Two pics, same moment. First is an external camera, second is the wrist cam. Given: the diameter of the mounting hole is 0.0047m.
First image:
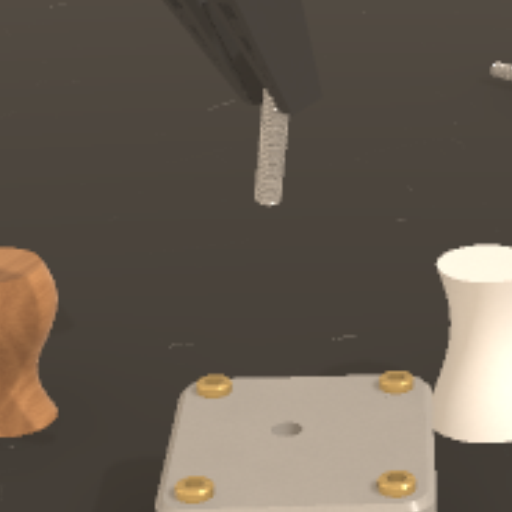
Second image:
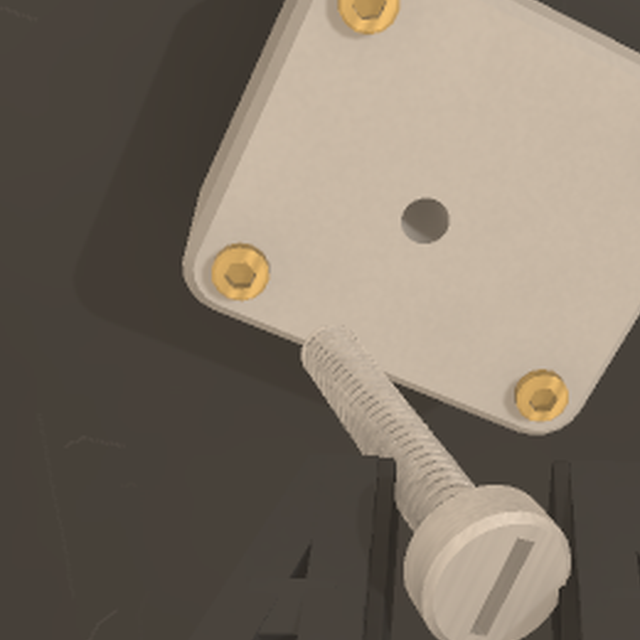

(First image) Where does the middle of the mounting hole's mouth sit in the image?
(286, 429)

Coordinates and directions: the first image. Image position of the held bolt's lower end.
(267, 198)

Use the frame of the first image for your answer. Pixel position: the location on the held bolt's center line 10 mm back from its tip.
(272, 141)

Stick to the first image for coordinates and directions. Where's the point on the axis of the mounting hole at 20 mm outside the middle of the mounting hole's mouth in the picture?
(280, 306)

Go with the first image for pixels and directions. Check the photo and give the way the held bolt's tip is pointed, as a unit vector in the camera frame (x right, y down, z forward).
[-0.16, 0.79, 0.60]

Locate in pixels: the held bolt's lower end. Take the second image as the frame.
(328, 349)

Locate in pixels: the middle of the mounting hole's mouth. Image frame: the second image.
(425, 221)

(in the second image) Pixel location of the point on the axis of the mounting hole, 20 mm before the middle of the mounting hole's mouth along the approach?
(451, 307)

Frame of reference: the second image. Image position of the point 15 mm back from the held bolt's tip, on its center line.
(407, 458)

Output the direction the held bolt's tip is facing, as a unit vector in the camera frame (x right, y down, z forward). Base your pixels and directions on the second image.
[-0.35, -0.35, 0.87]

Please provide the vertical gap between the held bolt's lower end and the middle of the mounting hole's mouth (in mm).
32.7 mm

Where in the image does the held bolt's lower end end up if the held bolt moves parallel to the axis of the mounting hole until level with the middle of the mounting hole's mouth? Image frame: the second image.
(319, 194)

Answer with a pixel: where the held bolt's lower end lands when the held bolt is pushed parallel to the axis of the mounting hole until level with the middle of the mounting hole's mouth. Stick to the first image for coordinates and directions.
(278, 399)

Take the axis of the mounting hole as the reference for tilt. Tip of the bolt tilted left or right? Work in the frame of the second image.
Left

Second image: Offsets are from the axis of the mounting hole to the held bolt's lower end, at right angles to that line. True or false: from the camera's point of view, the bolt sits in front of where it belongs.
True

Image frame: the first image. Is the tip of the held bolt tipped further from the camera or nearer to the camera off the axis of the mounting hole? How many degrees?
further, 14 degrees

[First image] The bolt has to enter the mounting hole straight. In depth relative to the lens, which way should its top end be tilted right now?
Away from the lens
